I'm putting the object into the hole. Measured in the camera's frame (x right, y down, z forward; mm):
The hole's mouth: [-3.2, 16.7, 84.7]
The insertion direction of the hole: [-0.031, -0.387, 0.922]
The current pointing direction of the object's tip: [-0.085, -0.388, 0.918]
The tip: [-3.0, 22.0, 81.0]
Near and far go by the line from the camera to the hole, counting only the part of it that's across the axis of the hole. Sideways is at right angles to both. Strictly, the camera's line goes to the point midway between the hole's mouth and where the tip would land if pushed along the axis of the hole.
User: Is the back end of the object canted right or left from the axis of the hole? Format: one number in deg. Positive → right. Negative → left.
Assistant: 3
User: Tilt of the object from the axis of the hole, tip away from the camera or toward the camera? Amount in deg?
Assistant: 0 deg
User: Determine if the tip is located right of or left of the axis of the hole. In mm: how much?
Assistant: 0.0 mm
